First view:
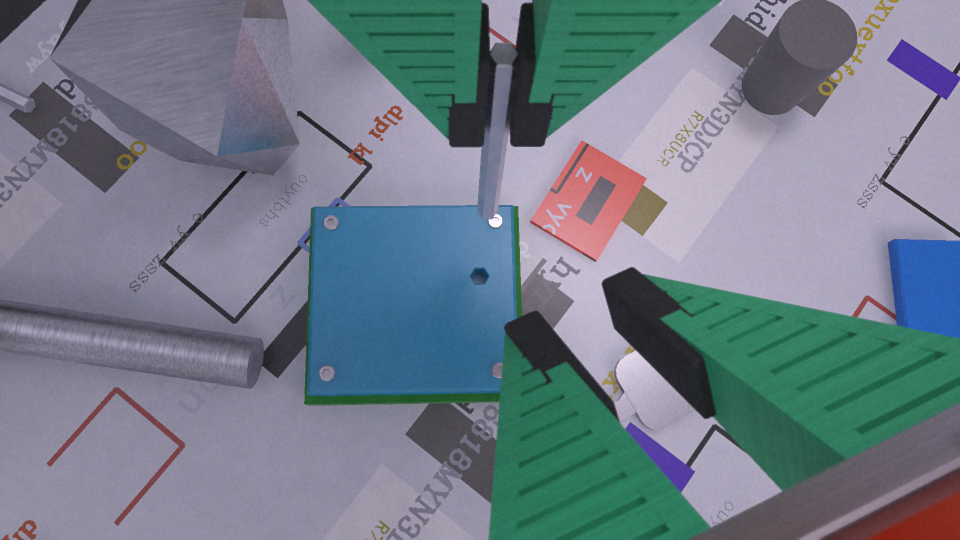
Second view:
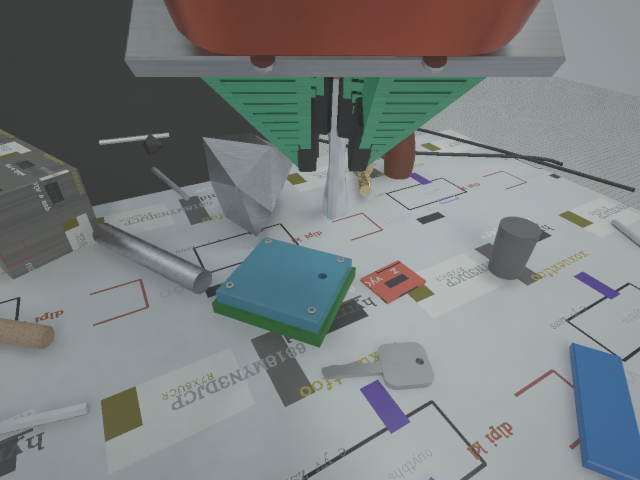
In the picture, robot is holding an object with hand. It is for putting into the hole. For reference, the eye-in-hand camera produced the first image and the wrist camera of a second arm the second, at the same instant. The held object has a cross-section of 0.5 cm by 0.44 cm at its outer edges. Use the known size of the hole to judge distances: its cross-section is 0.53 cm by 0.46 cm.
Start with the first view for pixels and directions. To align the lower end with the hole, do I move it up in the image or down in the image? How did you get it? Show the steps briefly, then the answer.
Lower end at (487, 211), hole at (479, 275)
Gap along the axis ≈ 33.3 mm
Pushed straight in, it lands at (482, 247)
Its miss has a component of 28.0 px up in the image
Scale that way ≈ 3.38 px/mm
Offset = 28.0 / 3.38 = 8.3 mm
Answer: Down

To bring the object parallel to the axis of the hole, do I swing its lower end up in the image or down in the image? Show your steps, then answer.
Lower end at (487, 211)
50 mm back along its center line: (497, 112)
If it were straight, that would be at (499, 122)
The difference has a component of 10.7 px up in the image
At about 5.14 px/mm, that's 10.7 / 5.14 = 2.1 mm
Its tail end leans asin(2.1 / 50) = 2° that way, so its lower end points down in the image
Answer: Up

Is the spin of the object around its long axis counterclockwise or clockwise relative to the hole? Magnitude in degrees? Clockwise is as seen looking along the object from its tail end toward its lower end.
0°
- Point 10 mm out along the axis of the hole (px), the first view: (480, 267)
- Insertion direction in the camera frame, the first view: [-0.03, 0.23, 0.97]
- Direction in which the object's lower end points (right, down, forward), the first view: [-0.03, 0.27, 0.96]
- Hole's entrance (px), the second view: (322, 275)
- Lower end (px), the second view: (331, 218)
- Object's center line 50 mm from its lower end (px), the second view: (335, 121)
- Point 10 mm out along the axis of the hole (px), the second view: (322, 261)
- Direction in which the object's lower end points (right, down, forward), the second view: [-0.03, 0.84, 0.55]
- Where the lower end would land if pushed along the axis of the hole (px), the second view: (329, 267)

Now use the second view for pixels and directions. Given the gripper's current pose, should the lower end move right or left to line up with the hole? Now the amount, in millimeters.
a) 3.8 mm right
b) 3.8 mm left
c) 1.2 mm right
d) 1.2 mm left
b

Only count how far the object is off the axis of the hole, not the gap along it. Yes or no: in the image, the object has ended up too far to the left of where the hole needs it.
No

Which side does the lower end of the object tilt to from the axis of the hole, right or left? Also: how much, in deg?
Left, 1°
